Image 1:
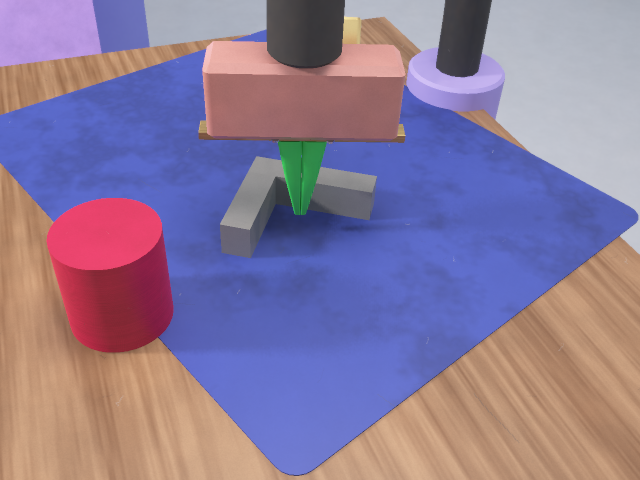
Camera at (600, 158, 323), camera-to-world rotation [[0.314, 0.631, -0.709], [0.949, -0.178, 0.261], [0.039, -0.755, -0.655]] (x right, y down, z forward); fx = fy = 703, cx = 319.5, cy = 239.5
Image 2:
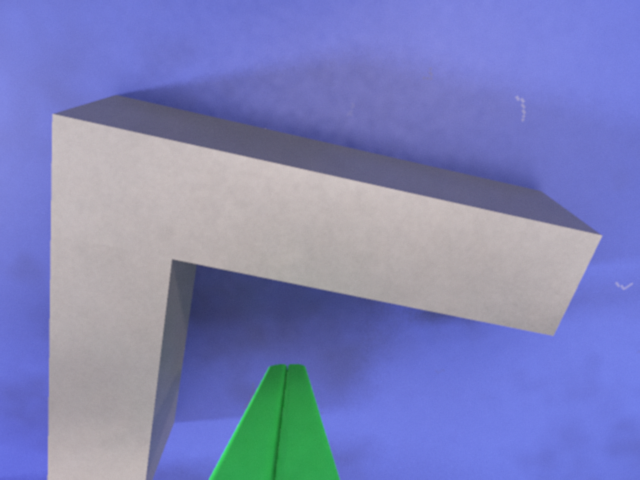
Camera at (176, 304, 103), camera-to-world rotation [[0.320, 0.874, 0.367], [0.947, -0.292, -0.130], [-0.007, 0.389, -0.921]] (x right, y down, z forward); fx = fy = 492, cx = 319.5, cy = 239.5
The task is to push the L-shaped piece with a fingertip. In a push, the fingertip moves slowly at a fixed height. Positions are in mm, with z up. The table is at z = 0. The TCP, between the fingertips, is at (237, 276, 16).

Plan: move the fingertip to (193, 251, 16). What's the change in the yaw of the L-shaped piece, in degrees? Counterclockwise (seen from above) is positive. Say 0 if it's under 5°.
-19
